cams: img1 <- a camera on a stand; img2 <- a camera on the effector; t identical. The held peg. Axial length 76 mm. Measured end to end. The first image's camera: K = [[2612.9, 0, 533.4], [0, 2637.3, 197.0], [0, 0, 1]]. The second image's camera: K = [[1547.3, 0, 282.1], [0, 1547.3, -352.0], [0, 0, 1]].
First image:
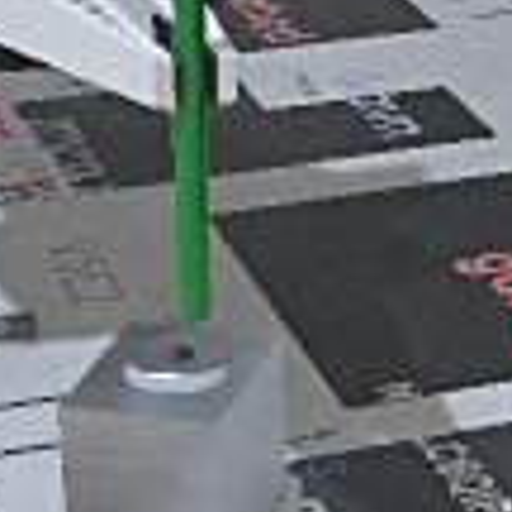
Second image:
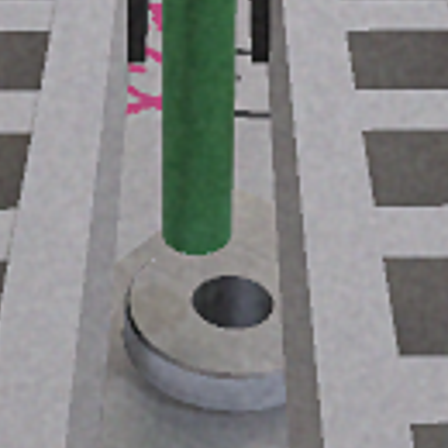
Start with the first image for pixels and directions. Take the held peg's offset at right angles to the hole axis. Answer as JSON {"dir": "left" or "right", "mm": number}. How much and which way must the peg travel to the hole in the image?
{"dir": "left", "mm": 3.9}
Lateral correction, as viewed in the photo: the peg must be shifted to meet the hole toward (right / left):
Left
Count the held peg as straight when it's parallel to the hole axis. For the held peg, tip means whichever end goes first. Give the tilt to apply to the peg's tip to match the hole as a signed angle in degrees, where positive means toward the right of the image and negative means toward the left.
+2°
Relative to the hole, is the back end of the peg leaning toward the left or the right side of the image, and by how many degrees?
Toward the right side, 2 degrees
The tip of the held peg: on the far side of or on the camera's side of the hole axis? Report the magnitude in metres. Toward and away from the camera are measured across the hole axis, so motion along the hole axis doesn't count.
Far side, 0.0012 m
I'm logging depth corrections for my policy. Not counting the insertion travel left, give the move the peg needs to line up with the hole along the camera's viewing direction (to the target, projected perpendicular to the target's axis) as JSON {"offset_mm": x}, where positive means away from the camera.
{"offset_mm": -1.2}
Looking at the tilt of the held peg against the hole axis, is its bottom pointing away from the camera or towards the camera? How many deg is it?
Towards, 6°
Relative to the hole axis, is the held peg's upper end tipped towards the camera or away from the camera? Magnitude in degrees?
Away, 6°
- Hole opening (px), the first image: (177, 353)
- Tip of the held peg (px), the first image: (194, 317)
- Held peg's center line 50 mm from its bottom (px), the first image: (190, 80)
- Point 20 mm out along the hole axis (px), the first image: (172, 264)
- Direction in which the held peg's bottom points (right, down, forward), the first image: [-0.02, 0.96, 0.28]
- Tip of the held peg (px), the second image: (196, 235)
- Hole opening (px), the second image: (232, 301)
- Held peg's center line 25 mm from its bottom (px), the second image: (199, 12)
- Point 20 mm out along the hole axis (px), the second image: (248, 120)
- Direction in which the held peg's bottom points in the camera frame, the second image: [-0.03, 0.94, 0.33]
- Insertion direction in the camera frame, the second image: [-0.08, 0.97, 0.24]
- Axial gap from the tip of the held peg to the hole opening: 0.0074 m
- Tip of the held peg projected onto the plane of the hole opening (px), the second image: (191, 300)
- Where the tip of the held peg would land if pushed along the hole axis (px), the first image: (195, 350)
